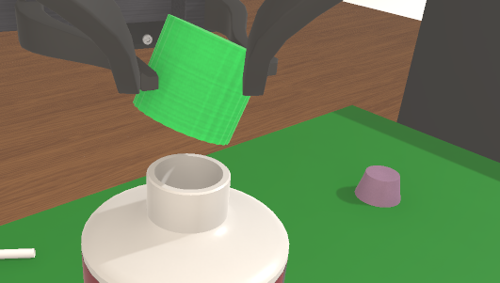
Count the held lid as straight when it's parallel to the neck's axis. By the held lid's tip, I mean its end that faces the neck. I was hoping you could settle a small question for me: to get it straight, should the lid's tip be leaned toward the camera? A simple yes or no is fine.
No
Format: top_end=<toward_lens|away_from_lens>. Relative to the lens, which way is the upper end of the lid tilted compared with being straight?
top_end=away_from_lens
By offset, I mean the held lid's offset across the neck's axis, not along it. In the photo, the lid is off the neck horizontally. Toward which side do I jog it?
The right side
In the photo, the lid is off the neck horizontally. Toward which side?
The left side
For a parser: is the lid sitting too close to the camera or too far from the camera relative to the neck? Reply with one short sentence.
It is too far from the camera.
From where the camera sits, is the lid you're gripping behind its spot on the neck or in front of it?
Behind
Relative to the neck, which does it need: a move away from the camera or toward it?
toward
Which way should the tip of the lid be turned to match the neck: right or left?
Right
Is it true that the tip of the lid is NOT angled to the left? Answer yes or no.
no
